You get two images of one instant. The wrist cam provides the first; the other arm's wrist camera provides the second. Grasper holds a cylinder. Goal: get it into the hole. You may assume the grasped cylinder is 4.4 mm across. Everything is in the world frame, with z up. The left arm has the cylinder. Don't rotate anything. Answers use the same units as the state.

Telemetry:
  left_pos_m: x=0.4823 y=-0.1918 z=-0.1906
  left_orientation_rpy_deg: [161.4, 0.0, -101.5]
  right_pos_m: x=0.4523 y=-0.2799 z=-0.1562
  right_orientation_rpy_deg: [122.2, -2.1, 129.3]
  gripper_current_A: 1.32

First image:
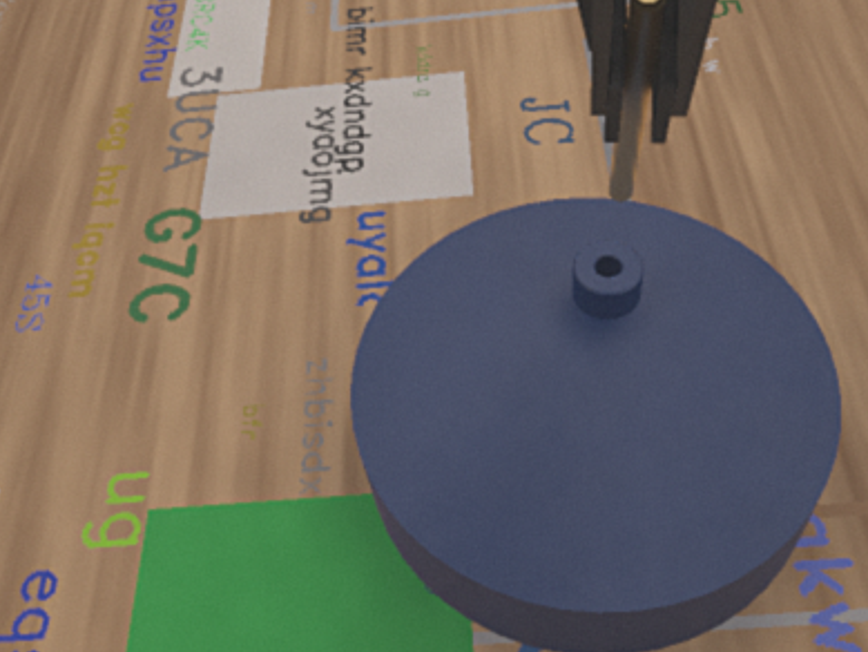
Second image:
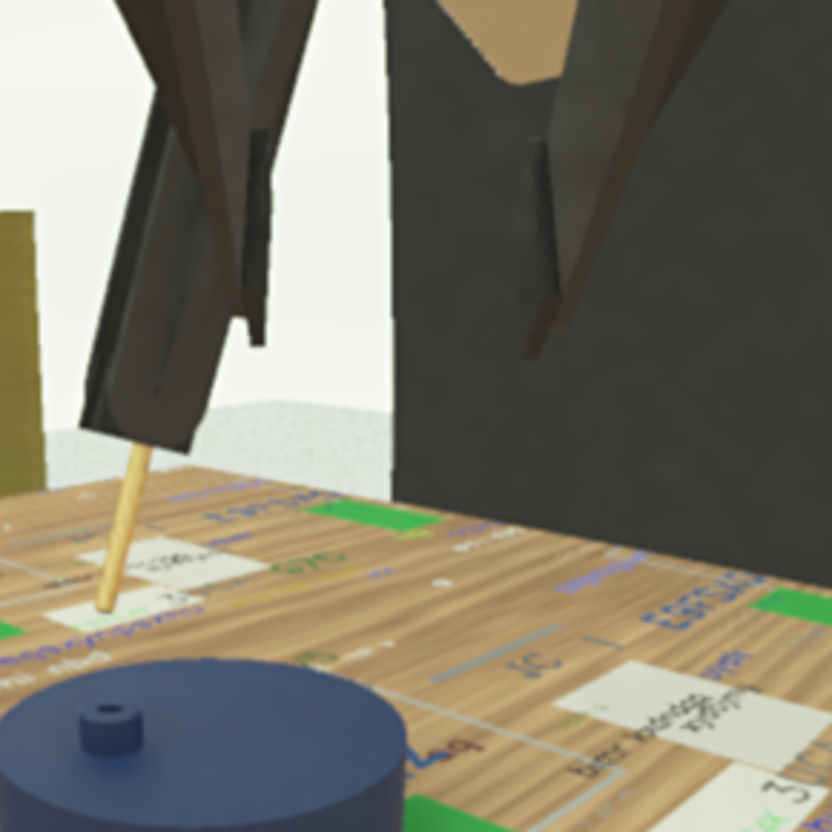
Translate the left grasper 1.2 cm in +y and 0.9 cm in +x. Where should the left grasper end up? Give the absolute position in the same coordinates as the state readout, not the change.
x=0.4913 y=-0.1798 z=-0.1906
